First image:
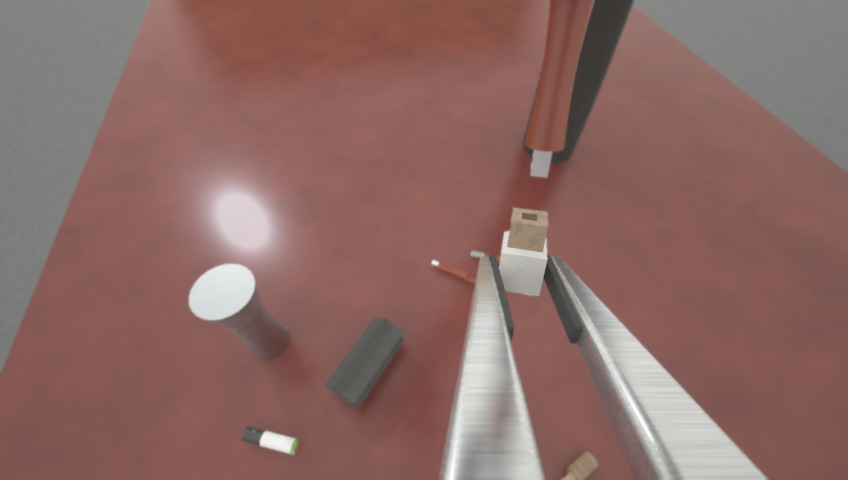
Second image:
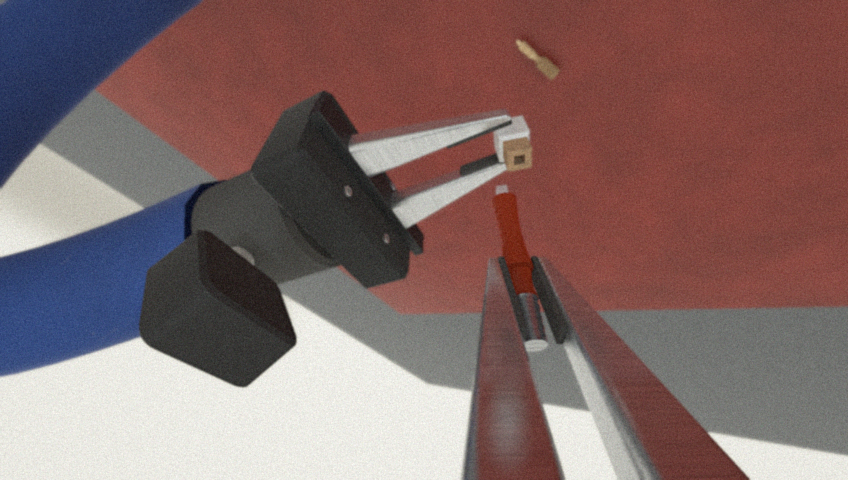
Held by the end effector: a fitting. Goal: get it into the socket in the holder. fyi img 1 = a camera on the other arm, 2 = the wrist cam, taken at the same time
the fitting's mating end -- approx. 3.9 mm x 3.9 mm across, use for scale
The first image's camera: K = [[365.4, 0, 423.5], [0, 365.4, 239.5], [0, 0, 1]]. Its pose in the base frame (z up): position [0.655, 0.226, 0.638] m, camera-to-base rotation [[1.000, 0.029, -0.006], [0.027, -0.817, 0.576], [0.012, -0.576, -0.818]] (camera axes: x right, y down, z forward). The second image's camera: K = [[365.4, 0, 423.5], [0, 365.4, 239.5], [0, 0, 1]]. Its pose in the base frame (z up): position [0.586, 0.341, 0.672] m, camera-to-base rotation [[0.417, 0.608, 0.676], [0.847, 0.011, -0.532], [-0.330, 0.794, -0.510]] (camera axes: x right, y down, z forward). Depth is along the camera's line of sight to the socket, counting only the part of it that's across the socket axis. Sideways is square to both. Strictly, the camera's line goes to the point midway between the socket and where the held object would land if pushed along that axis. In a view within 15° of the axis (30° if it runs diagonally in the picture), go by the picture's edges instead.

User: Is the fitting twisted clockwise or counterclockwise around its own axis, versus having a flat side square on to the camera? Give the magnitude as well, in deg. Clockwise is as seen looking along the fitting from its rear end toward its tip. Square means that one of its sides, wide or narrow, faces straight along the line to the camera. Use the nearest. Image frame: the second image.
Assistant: Hard to tell from this view: probably between 26° clockwise and 6° counterclockwise. A closer look or another angle would help.
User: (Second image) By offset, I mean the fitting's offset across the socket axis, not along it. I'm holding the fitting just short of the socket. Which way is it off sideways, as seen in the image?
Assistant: Left.
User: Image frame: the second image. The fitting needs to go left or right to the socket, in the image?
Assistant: Right
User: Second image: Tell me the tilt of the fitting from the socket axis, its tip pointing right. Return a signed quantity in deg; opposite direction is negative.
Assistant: +4
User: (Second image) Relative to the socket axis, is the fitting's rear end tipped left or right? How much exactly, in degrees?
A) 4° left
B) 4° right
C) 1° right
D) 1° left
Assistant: A
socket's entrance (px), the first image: [529, 216]
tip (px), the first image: [538, 173]
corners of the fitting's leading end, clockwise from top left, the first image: [530, 169], [547, 171], [547, 177], [530, 175]
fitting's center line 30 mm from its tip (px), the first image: [566, 31]
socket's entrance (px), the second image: [519, 159]
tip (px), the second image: [501, 189]
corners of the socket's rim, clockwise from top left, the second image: [514, 156], [524, 154], [524, 163], [514, 165]
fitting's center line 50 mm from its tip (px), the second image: [524, 298]
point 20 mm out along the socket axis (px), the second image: [531, 190]
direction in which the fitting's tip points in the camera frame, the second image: [0.01, -0.73, 0.68]
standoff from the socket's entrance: 16.7 mm
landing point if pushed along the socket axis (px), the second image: [493, 163]
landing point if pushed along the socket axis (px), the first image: [527, 233]
